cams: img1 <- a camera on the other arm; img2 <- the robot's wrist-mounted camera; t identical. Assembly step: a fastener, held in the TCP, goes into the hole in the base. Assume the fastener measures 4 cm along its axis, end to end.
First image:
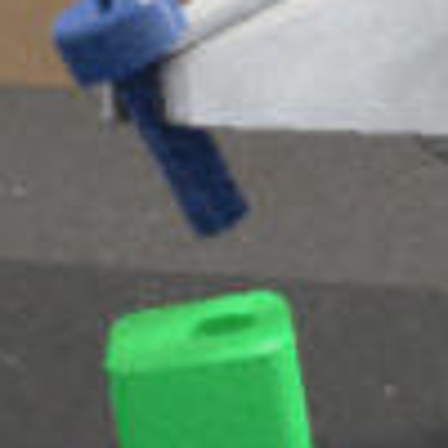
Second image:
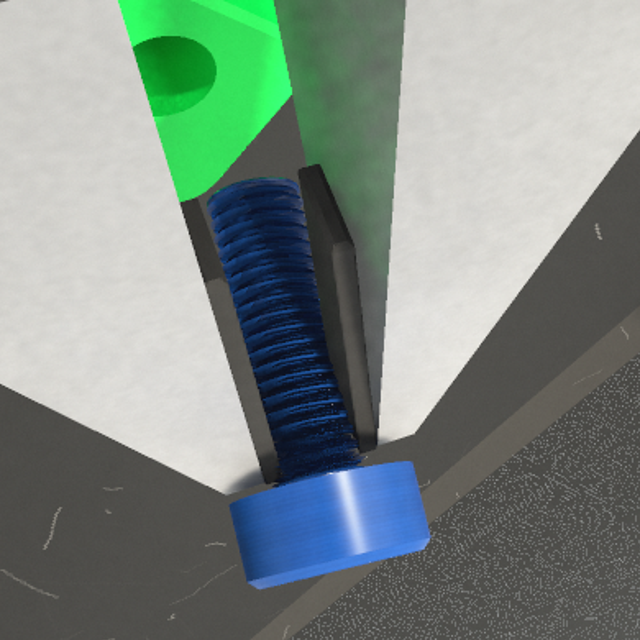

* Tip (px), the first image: [222, 222]
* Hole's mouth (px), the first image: [222, 324]
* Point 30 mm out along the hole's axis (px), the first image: [191, 140]
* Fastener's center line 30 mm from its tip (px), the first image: [133, 56]
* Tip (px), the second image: [252, 194]
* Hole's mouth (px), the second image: [164, 77]
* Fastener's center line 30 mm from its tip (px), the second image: [320, 477]
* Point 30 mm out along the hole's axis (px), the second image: [245, 304]
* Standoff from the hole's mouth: 17.3 mm
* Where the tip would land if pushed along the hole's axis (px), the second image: [206, 70]
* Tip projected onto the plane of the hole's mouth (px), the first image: [239, 328]

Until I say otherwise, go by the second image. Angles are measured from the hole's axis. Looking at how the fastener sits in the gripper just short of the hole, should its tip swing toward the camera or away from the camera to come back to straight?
Its tip should swing 18.6° away from the camera.

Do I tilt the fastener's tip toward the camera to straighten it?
No.

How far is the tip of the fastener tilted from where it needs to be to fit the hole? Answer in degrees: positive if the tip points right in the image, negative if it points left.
+6.5°

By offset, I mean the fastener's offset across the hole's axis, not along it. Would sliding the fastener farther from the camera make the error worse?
Yes

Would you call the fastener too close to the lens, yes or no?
No

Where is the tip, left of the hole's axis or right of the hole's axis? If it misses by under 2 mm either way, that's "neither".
Right

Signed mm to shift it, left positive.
4.4 mm
